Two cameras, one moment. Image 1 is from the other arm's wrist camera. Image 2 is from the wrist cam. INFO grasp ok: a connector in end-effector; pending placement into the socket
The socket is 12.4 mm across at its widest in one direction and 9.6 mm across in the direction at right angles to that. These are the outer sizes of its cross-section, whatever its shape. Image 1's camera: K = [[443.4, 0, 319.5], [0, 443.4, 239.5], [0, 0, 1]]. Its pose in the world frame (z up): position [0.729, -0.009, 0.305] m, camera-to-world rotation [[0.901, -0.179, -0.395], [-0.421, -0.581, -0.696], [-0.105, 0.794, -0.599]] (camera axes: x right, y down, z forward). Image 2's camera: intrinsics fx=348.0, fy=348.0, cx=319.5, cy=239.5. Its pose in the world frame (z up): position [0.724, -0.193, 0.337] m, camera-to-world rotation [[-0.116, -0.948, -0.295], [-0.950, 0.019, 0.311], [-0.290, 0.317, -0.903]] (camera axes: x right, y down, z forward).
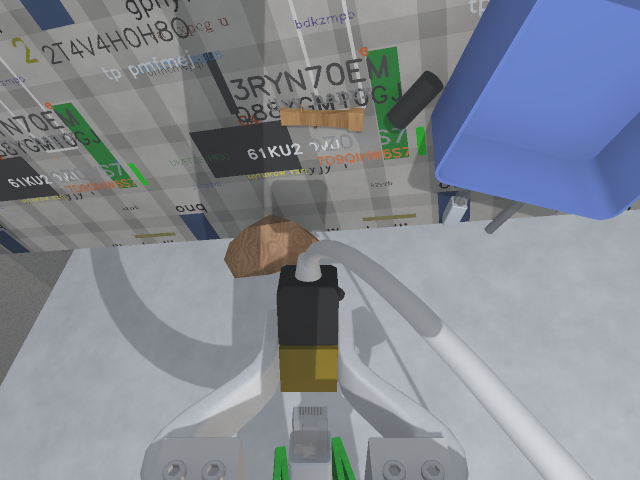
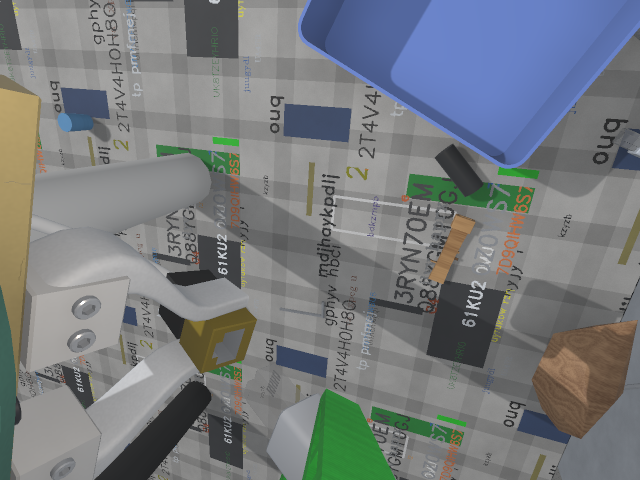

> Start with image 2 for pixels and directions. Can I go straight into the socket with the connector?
Yes. It's lined up and straight, so guide it straight in.
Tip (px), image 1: (310, 413)
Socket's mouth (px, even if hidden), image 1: (309, 374)
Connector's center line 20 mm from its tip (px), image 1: (310, 456)
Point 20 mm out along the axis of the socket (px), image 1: (310, 421)
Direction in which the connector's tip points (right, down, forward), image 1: [0.00, -0.91, -0.41]
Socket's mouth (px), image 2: (230, 346)
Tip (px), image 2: (260, 381)
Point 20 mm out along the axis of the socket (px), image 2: (266, 390)
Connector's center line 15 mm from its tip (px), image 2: (292, 420)
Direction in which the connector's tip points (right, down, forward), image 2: [-0.67, -0.45, 0.59]
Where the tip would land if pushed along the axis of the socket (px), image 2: (231, 346)
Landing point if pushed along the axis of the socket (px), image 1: (309, 373)
